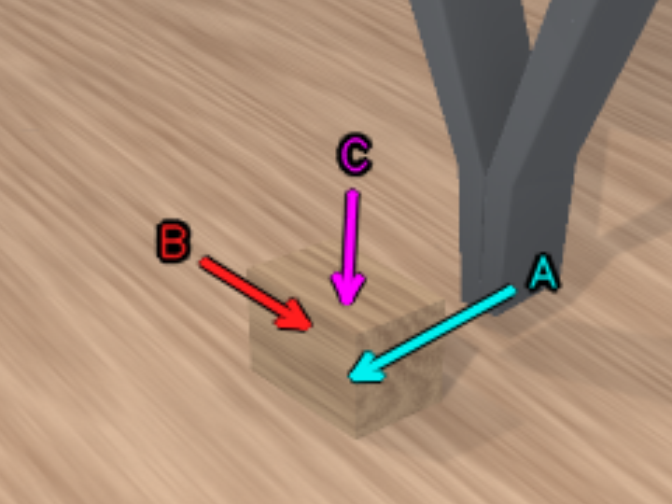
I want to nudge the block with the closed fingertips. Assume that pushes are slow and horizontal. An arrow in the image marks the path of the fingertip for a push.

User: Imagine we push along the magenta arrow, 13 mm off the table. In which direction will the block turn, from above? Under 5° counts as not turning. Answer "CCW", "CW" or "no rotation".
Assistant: CCW
